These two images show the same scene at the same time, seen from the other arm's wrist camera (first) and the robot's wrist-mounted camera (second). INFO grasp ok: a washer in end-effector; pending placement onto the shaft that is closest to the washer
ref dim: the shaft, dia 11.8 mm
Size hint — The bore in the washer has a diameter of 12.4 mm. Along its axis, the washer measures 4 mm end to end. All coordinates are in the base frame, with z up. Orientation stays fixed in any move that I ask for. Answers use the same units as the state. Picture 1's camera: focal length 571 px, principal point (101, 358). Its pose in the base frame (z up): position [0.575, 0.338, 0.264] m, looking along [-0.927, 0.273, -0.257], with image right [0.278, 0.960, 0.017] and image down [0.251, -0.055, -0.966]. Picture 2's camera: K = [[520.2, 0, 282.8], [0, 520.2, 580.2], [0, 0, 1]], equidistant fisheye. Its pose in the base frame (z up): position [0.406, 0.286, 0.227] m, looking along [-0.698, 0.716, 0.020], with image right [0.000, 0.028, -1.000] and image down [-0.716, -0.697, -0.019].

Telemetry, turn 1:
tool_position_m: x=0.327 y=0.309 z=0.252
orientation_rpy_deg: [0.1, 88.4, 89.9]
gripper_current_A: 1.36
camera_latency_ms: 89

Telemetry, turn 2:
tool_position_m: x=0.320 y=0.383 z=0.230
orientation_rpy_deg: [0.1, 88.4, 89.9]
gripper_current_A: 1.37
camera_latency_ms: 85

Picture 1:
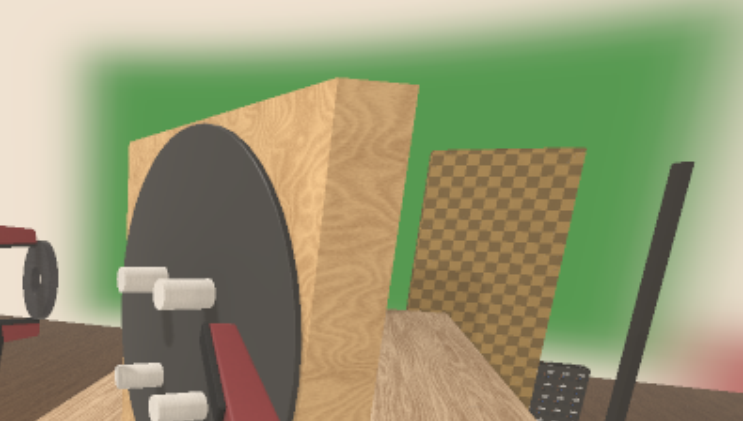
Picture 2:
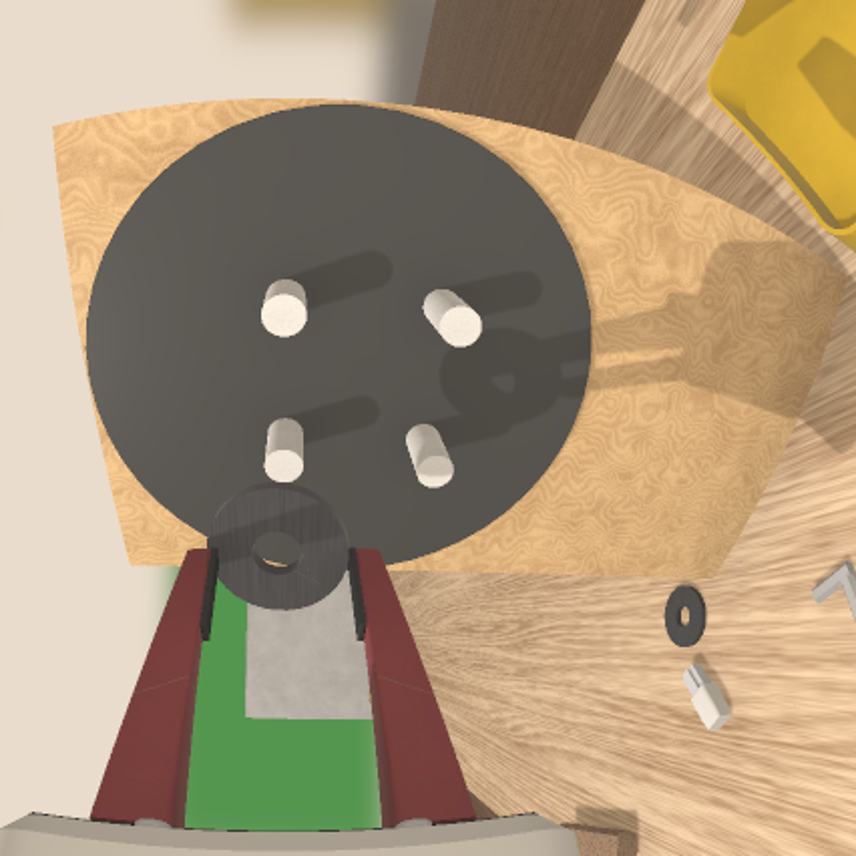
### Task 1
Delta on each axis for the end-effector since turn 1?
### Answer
x=-0.007 y=0.074 z=-0.022
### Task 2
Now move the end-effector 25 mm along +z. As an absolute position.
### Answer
x=0.320 y=0.383 z=0.255
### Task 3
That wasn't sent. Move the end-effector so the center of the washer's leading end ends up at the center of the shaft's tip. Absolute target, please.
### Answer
x=0.321 y=0.419 z=0.230
